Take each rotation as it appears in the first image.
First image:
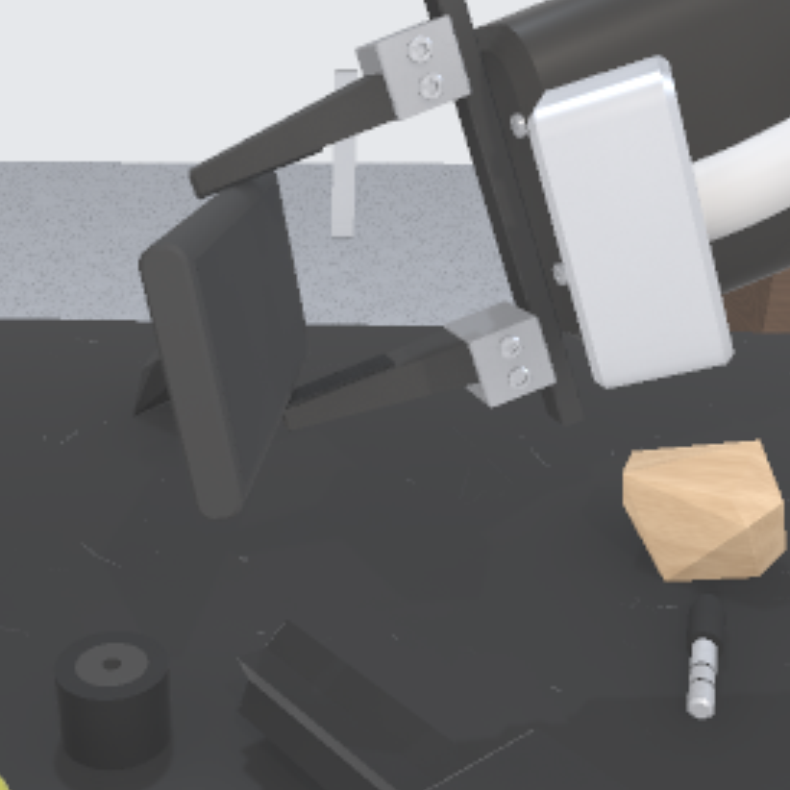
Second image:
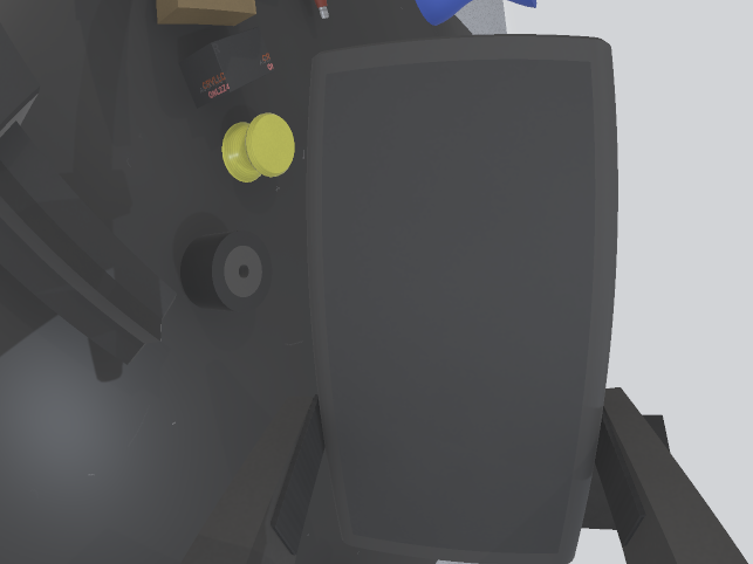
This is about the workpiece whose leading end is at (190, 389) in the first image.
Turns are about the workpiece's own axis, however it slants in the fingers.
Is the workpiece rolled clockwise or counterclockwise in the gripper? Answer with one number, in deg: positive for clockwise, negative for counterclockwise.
8.5
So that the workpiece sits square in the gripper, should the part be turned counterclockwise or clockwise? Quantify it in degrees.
counterclockwise, 8.5°
